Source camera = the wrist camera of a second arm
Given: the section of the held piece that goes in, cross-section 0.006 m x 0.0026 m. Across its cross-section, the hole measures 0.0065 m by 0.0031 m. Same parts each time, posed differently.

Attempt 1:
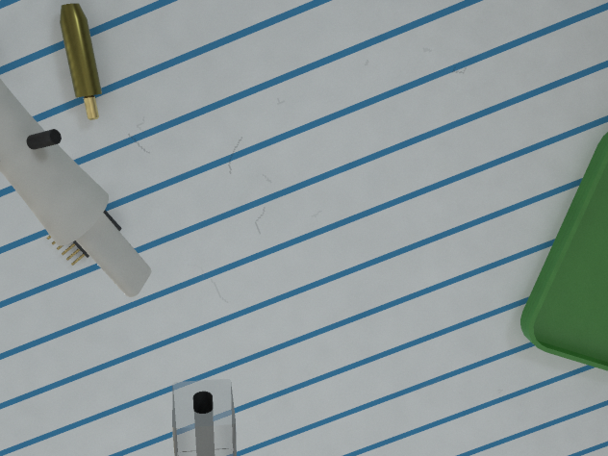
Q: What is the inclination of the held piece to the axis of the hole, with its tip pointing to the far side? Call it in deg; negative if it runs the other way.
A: 13
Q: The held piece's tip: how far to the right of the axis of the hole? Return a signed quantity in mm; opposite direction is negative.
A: -9
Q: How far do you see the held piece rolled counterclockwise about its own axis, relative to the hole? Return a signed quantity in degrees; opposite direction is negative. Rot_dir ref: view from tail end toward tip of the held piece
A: -35
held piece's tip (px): (139, 283)
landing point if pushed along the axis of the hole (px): (151, 415)
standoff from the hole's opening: 24 mm

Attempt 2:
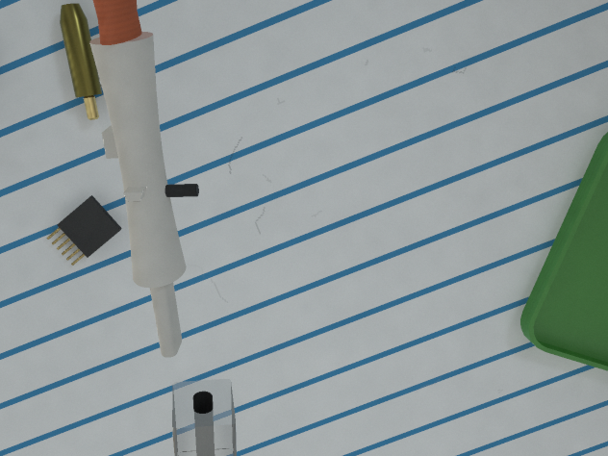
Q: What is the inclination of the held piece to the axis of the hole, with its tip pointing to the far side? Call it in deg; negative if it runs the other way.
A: 2
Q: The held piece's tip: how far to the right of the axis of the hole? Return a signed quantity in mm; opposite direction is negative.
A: -5
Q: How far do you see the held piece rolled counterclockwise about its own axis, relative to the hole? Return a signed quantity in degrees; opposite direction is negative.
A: -13
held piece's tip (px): (171, 347)
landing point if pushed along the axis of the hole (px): (176, 405)
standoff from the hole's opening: 11 mm

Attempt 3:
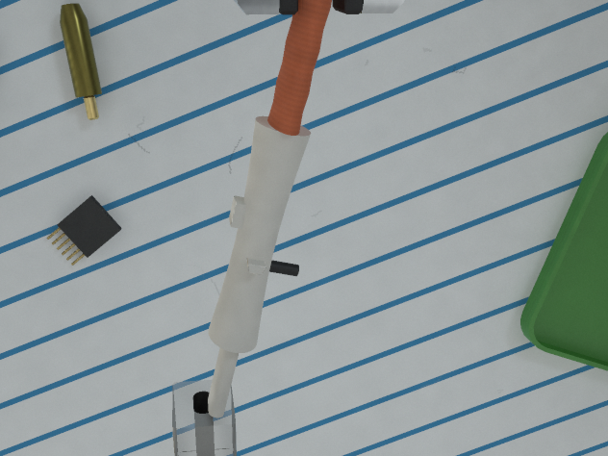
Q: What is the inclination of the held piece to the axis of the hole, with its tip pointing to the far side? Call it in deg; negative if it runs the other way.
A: 0
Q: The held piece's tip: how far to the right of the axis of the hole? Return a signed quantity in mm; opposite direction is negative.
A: 2
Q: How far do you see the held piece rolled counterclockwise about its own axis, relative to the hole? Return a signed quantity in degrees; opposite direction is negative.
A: 0
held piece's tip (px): (215, 407)
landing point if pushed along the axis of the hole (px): (215, 410)
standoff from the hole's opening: 0 mm

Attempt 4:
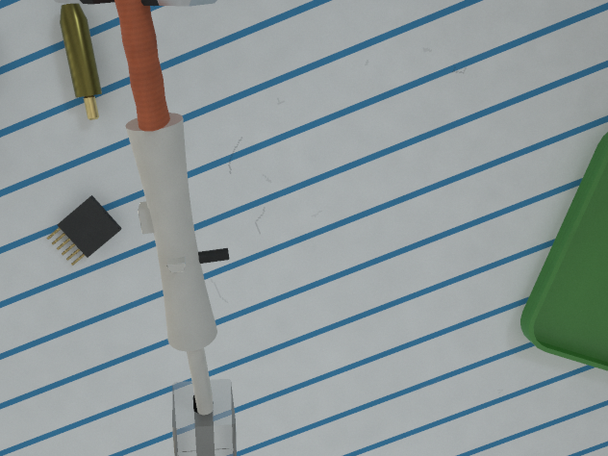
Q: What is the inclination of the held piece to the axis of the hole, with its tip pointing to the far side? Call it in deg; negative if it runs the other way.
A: 0
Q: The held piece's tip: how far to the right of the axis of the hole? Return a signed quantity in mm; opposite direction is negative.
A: 0
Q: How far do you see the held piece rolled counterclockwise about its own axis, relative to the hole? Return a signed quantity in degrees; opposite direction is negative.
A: -1
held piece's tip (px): (205, 404)
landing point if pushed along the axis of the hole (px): (205, 406)
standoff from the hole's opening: 0 mm

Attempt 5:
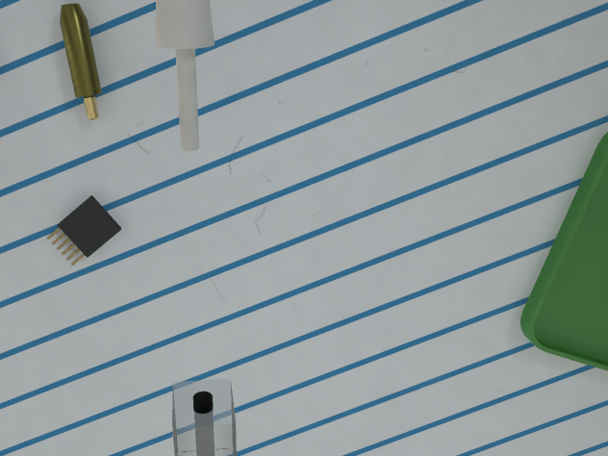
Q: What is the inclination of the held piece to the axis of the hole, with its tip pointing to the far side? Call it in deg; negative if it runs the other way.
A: 0
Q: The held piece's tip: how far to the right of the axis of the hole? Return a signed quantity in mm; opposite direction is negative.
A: 0
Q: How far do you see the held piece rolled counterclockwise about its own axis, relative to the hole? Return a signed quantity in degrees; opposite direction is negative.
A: 0
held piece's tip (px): (190, 145)
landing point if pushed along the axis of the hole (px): (203, 402)
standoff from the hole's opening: 44 mm

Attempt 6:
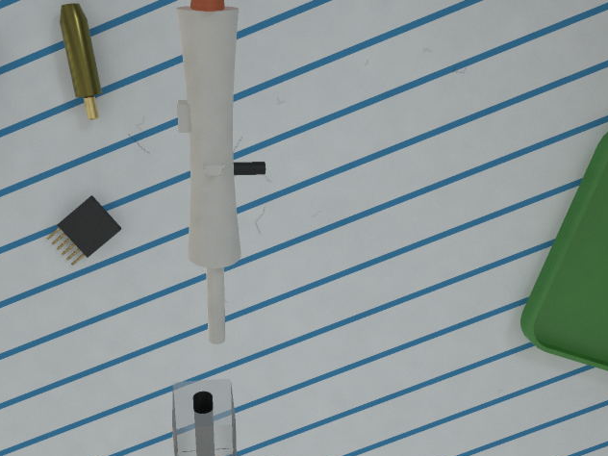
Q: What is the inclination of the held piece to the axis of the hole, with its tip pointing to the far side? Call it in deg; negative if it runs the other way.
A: 0
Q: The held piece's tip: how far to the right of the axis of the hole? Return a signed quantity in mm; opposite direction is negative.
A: 3
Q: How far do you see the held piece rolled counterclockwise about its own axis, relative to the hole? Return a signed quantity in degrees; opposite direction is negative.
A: 0
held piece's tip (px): (216, 335)
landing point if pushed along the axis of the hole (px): (219, 412)
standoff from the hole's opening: 15 mm

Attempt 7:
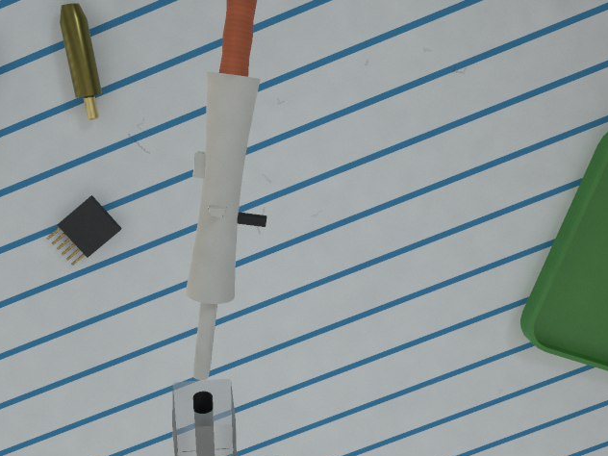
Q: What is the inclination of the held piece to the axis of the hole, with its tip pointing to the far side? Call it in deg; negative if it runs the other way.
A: -9
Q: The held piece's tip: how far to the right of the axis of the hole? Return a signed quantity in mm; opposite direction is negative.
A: 0
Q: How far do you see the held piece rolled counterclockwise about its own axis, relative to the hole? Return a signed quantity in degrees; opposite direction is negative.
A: -7
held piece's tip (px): (201, 373)
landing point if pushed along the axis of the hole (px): (203, 401)
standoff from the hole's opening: 6 mm

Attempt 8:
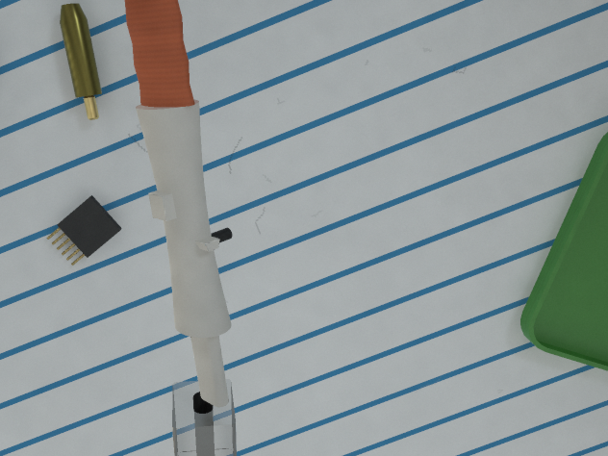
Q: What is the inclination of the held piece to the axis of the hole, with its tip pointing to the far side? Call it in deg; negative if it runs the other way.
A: -3
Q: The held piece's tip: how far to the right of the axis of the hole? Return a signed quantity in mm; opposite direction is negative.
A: 2
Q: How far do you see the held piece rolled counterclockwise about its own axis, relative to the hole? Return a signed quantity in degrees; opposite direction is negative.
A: 36
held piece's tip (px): (214, 399)
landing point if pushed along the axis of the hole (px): (215, 411)
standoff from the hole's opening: 2 mm
